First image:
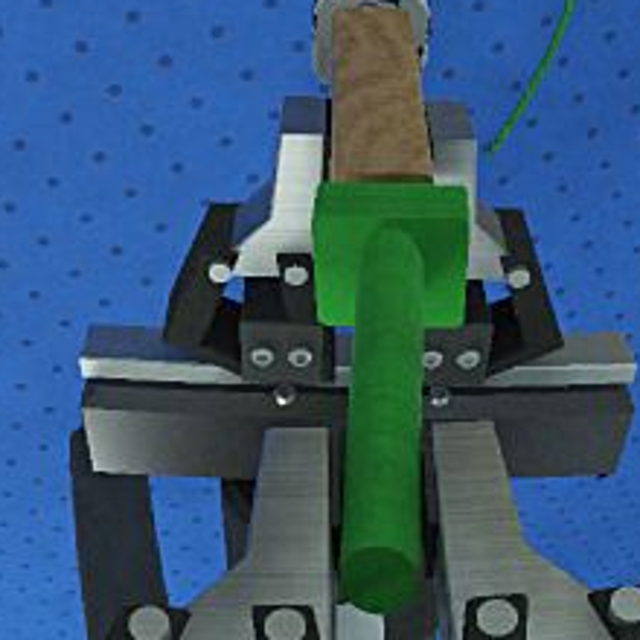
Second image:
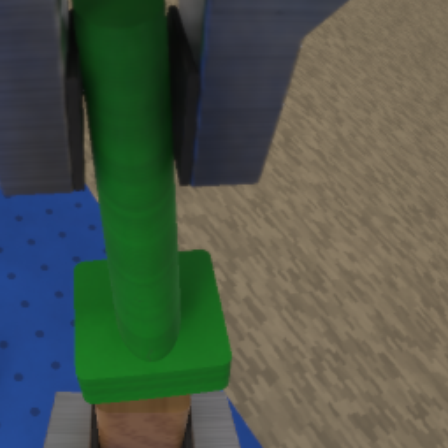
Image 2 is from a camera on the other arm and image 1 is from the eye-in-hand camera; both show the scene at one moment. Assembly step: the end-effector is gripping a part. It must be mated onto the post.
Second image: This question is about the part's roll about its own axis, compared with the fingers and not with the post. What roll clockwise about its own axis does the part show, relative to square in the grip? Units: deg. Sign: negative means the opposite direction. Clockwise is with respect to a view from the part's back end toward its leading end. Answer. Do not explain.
0

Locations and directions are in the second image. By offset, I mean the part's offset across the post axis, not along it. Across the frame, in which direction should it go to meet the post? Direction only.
left

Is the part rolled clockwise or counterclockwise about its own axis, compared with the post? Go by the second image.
counterclockwise

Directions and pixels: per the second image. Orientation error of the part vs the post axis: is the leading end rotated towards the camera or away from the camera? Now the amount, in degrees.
1° towards

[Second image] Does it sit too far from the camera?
Yes.

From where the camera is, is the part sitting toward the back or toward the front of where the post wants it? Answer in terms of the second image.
back
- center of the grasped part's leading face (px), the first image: (391,239)
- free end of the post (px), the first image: (381,211)
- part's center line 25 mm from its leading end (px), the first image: (387,351)
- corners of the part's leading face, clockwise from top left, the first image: (315,180), (468,183), (461,291), (322,289)
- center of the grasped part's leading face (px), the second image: (150,338)
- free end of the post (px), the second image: (142,371)
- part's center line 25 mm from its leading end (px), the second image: (141,243)
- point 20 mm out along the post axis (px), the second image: (144,310)
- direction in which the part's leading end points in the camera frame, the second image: [0.07, 0.76, 0.65]
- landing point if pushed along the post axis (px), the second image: (149,363)
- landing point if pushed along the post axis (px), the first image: (389,204)
